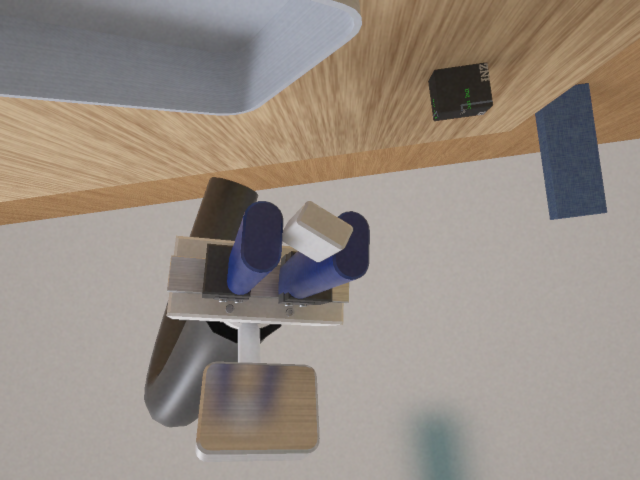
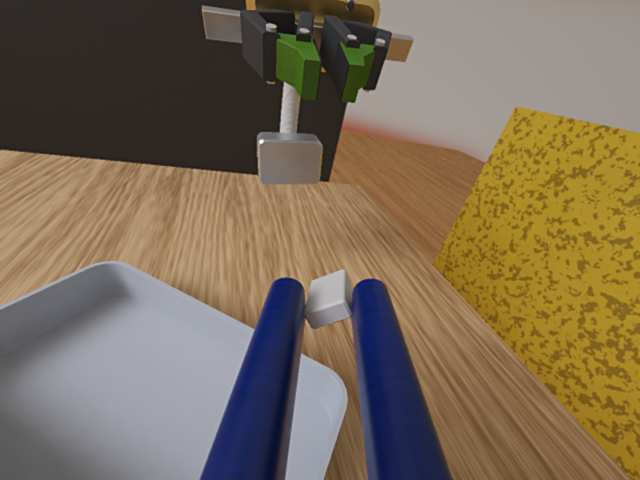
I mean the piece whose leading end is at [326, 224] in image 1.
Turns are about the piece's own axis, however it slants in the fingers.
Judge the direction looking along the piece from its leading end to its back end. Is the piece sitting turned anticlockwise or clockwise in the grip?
Clockwise
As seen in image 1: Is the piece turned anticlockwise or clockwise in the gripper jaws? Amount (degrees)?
Clockwise, 25 degrees
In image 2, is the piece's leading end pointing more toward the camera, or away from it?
Away
